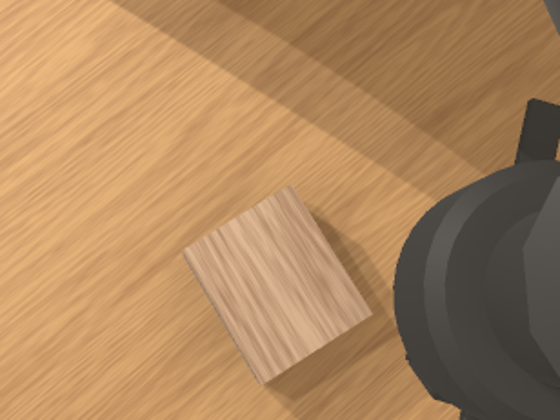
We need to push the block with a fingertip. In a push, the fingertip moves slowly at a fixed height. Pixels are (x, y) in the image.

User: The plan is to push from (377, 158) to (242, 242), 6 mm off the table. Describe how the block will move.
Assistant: It slides, and turns counterclockwise by about 45° (seen from above).
